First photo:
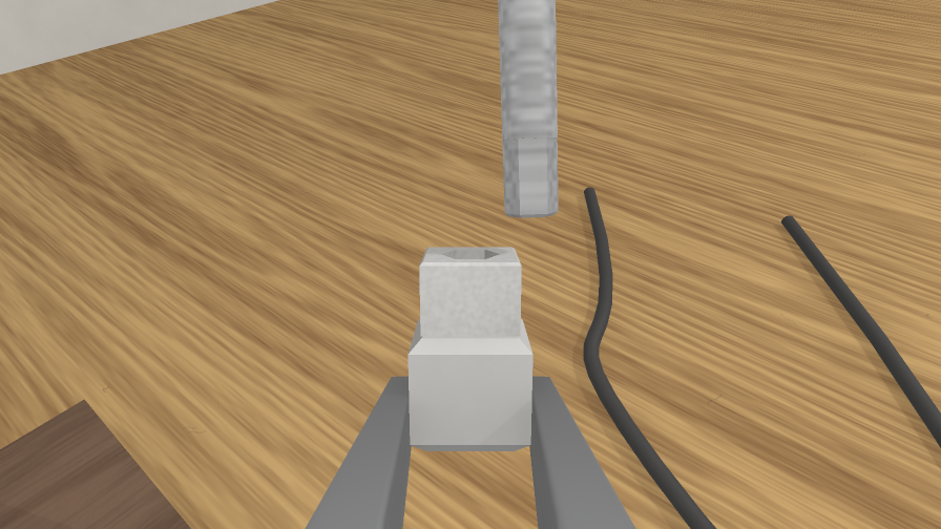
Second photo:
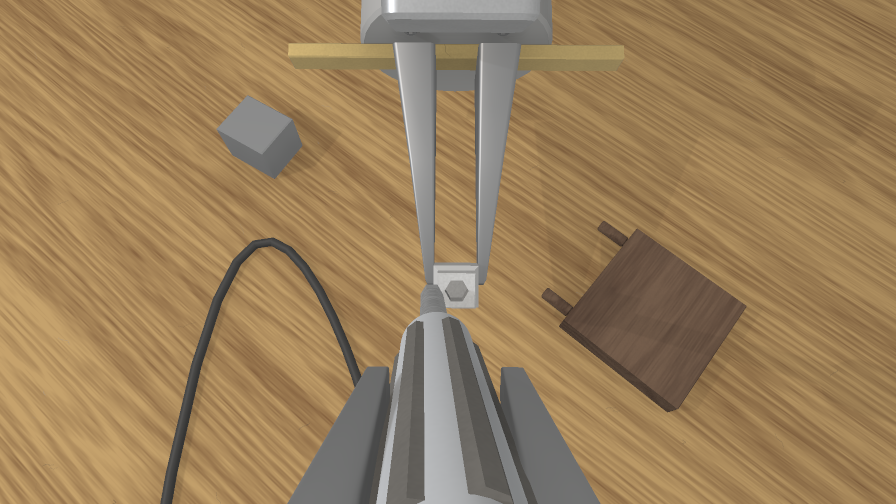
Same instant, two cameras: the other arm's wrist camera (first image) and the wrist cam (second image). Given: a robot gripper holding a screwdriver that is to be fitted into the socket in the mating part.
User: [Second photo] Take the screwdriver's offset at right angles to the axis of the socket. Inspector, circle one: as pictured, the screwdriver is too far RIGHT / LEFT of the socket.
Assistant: Left

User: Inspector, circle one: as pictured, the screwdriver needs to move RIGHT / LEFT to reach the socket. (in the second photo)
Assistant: Right

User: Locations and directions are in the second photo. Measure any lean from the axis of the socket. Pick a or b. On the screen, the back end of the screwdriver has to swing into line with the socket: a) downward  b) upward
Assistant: b

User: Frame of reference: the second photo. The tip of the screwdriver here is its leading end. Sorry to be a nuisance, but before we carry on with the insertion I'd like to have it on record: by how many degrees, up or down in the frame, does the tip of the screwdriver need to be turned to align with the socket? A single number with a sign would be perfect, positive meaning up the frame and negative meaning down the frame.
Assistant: -1.8°

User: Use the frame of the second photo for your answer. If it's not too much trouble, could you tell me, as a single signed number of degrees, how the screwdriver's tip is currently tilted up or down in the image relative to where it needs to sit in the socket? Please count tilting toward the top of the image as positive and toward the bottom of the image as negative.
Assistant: +1.8°

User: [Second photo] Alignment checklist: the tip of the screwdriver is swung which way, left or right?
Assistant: left

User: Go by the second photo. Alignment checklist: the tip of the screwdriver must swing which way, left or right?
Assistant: right

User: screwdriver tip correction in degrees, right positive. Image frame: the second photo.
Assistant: 2.3
